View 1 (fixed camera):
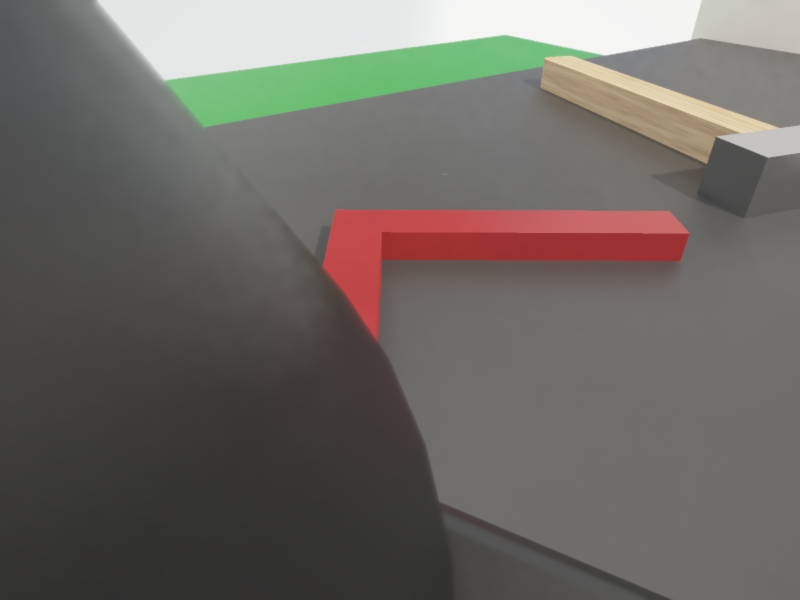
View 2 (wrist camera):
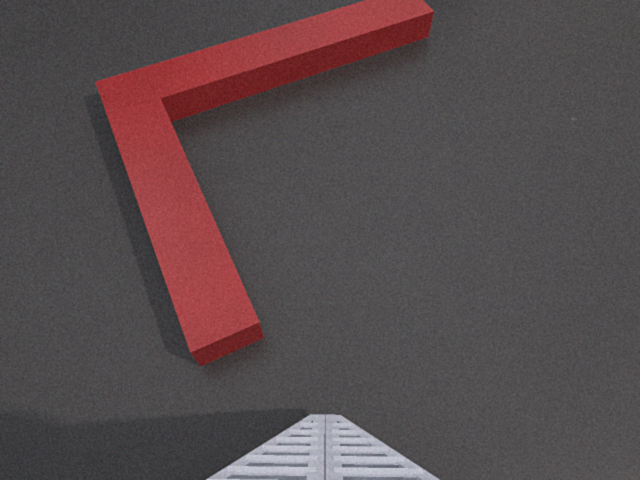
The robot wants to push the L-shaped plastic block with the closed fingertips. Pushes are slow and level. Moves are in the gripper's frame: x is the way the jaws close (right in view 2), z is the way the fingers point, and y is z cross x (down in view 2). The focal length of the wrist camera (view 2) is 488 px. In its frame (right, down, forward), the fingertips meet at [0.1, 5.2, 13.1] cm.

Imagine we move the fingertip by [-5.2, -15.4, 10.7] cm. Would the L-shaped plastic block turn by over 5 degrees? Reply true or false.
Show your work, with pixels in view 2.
The push goes from [325, 434] to [217, 8].
In view 2, it goes mostly up.
The center of mass is at [240, 114].
The push's line passes through the center of mass.
Pushing up, through the center of mass, slides it with almost no turn.
Answer: false
